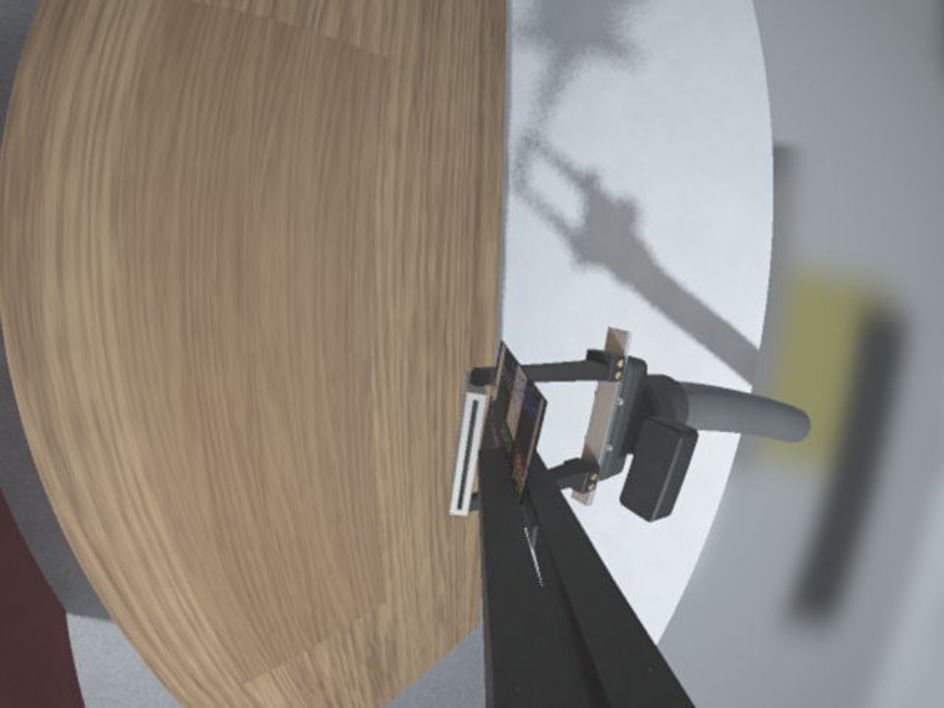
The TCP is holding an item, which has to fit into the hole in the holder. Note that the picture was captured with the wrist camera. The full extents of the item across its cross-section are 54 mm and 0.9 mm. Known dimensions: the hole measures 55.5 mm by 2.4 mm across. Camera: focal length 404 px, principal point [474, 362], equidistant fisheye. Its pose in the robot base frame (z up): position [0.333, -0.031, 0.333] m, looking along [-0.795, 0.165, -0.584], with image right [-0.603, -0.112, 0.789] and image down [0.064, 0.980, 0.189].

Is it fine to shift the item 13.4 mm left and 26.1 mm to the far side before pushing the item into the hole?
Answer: Yes. It's already straight, so go ahead.
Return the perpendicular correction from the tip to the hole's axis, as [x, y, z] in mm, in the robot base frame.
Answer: [3.9, 28.6, -5.2]
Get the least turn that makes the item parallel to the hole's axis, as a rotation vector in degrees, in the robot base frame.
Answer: [1, 0, -1]
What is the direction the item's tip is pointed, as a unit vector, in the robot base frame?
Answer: [-0.77, -0.03, -0.64]
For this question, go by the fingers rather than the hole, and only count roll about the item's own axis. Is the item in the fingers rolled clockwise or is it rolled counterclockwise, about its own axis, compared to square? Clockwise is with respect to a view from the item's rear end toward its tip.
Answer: Clockwise
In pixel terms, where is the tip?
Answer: [489, 402]
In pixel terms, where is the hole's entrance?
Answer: [467, 458]
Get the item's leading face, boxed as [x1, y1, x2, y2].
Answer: [478, 343, 502, 456]
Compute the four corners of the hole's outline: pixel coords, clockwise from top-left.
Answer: [473, 400], [478, 400], [461, 509], [456, 509]
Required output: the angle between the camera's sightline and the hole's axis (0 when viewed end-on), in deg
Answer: 24°
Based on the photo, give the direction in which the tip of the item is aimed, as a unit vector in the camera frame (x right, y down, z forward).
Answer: [-0.04, -0.20, 0.98]
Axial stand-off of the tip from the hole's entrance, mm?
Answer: 3.8 mm
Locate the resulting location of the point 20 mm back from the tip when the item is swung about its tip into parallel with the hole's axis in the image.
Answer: [494, 416]
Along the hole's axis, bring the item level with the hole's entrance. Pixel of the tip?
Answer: [489, 399]
